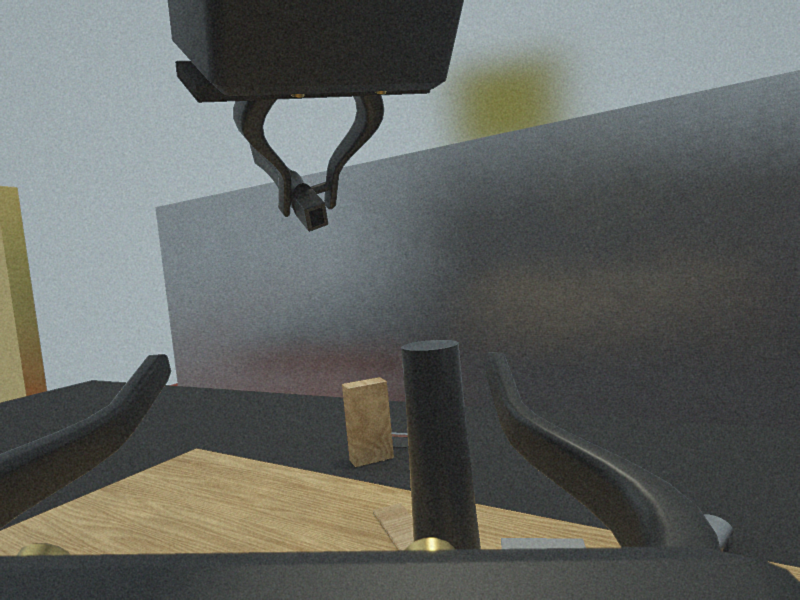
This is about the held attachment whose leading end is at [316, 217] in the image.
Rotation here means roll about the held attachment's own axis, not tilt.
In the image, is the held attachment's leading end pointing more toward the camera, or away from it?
Toward

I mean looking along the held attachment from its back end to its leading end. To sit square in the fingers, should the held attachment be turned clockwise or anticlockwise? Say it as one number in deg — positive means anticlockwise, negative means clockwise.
12

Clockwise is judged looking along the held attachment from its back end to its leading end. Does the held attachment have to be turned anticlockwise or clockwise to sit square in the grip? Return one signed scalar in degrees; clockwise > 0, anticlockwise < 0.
-12

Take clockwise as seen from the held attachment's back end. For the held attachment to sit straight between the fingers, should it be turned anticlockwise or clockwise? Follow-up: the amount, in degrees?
Anticlockwise, 12 degrees

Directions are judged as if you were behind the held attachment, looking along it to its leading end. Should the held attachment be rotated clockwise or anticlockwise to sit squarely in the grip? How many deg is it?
Anticlockwise, 12 degrees
